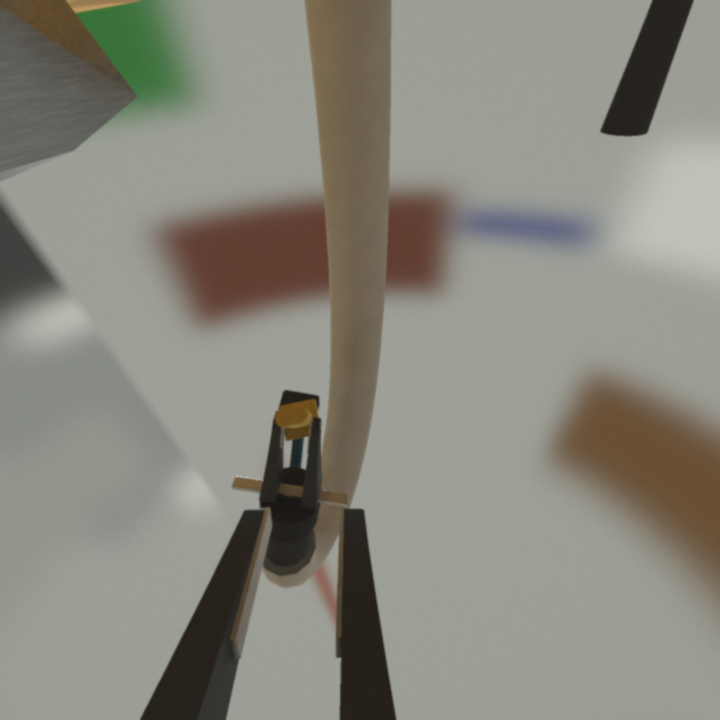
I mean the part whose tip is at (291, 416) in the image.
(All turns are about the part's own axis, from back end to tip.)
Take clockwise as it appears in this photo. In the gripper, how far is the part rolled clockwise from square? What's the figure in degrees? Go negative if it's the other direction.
-21.7
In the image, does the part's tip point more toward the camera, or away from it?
toward
